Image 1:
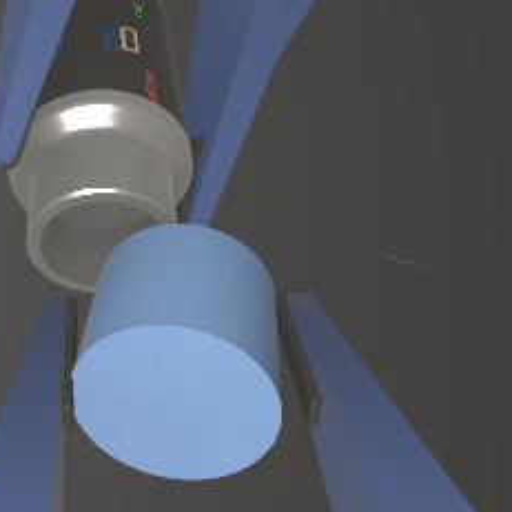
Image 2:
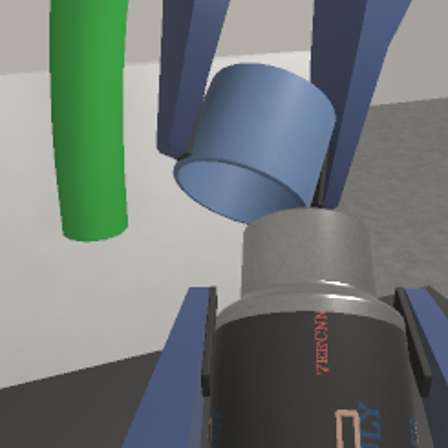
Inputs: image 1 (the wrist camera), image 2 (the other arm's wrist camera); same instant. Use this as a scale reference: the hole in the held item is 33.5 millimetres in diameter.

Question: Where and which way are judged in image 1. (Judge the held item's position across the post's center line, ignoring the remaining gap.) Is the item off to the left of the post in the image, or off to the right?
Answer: It's off to the right.

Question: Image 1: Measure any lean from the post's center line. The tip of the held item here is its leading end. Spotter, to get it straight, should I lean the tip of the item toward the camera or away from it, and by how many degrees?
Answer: Toward the camera, 12.5°

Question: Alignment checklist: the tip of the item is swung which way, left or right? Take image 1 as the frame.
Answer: right

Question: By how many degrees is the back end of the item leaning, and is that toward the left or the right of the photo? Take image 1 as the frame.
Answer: 10.5°, toward the left.

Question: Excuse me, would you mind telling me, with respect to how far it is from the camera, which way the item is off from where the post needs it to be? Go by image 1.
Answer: Too far from the camera

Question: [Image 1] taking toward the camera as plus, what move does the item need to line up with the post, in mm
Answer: +8 mm
